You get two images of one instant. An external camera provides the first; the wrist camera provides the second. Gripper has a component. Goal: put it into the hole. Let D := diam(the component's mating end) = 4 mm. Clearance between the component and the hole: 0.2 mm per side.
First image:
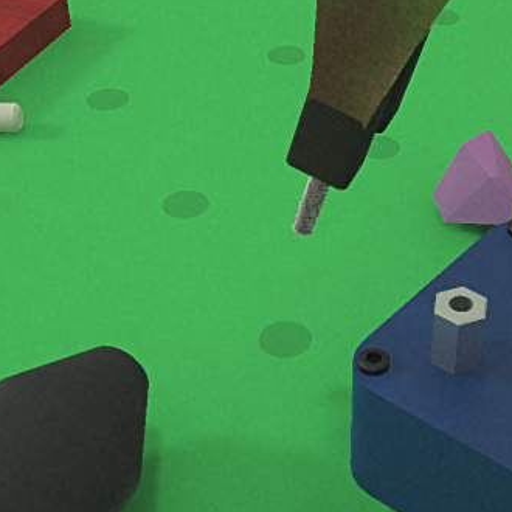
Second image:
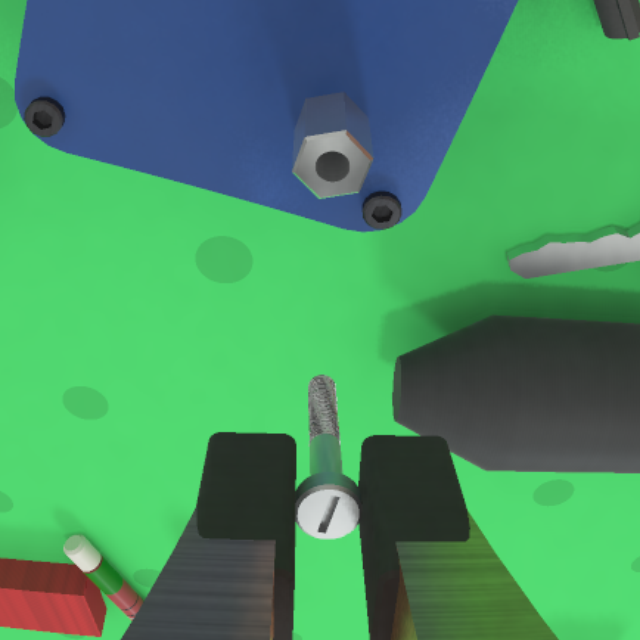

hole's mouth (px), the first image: [460, 303]
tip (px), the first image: [302, 228]
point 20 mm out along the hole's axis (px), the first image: [469, 215]
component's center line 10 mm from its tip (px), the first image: [316, 189]
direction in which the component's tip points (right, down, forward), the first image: [-0.32, 0.69, 0.65]
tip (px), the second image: [321, 386]
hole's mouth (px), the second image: [332, 166]
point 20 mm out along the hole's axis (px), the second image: [334, 255]
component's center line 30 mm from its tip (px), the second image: [328, 511]
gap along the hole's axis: 8 mm
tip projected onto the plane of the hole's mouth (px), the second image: [322, 349]
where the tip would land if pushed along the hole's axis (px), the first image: [302, 262]

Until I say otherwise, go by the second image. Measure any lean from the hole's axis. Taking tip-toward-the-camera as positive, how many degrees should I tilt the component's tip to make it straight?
17 degrees

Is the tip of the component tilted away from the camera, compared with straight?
Yes

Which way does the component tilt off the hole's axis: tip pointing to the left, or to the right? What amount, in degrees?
left, 2 degrees

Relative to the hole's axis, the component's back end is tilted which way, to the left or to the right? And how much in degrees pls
right, 2 degrees

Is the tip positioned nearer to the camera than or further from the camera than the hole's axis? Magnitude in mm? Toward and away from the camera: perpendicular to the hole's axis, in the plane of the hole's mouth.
further, 31 mm

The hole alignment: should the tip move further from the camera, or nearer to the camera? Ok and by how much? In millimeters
nearer, 31 mm
